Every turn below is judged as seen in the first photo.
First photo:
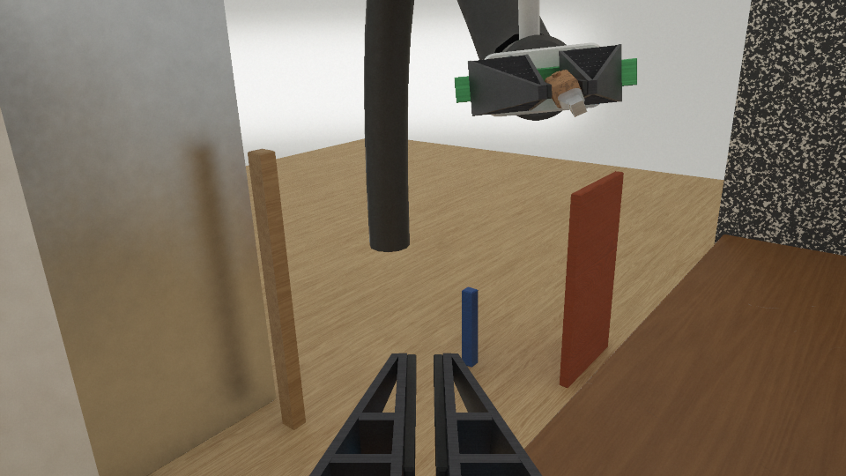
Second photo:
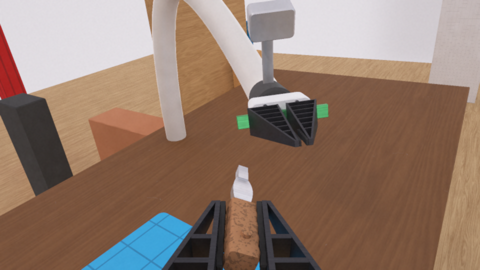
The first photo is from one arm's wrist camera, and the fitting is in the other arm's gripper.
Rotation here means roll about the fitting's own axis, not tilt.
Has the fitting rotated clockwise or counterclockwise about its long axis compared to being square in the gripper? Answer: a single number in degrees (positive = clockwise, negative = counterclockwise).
-19

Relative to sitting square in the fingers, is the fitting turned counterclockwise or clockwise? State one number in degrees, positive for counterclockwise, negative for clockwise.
+19
